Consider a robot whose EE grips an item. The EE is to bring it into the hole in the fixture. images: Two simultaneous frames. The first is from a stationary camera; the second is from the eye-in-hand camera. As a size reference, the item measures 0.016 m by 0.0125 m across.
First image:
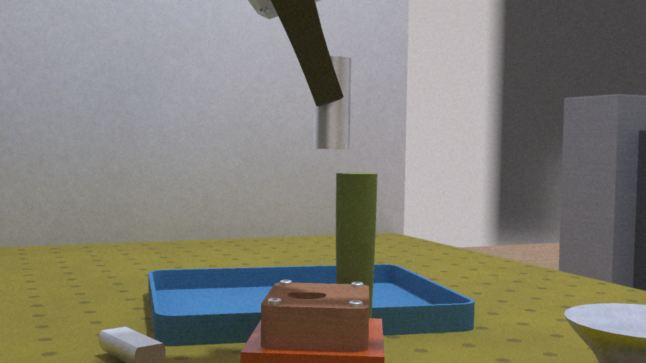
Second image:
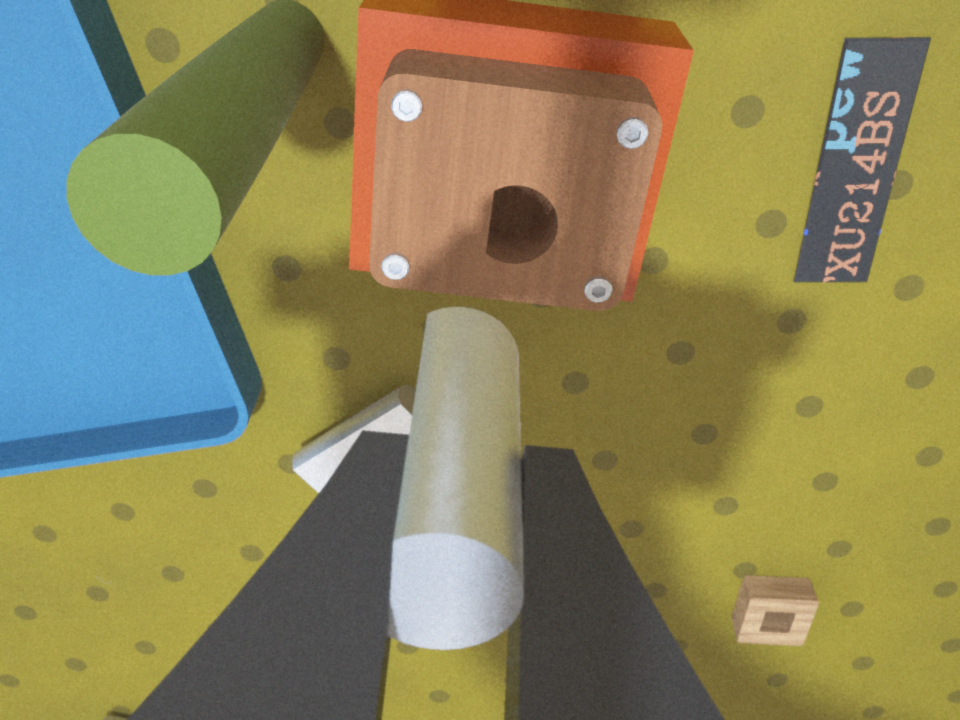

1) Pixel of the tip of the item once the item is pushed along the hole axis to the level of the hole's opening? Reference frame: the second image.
[474, 176]
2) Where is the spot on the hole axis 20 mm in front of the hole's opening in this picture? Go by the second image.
[516, 272]
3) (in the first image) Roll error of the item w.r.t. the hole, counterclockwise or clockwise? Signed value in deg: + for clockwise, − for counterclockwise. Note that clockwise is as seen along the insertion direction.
-1
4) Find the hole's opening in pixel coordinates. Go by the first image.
[306, 295]
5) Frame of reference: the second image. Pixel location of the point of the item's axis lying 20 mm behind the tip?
[450, 456]
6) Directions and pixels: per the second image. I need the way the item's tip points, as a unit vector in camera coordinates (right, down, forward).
[0.03, -0.55, 0.83]
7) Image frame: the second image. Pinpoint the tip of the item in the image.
[458, 359]
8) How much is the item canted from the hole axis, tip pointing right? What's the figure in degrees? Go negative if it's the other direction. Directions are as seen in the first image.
0
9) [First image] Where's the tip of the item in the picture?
[331, 149]
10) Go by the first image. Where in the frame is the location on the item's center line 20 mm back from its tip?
[332, 103]
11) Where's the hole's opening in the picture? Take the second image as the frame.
[515, 225]
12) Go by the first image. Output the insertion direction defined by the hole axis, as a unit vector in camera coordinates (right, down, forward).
[-0.02, 1.00, 0.05]
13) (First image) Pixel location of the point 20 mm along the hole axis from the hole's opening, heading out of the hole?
[307, 249]
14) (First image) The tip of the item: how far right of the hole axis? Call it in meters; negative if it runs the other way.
0.0099
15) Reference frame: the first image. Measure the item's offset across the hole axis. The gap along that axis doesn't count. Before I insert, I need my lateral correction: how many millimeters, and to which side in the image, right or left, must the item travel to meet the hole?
9.9 mm, left
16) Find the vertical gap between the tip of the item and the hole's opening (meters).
0.0639
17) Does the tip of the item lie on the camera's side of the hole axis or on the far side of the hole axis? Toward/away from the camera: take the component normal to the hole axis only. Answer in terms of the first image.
far side
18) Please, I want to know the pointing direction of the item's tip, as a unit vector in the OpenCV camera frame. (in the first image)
[-0.02, 1.00, 0.05]
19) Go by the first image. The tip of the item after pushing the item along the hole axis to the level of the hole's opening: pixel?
[329, 291]
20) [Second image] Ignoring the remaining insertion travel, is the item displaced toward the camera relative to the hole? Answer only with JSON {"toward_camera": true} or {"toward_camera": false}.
{"toward_camera": true}
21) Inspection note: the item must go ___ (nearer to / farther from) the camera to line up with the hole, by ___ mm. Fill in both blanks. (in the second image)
Farther from, 10.2 mm
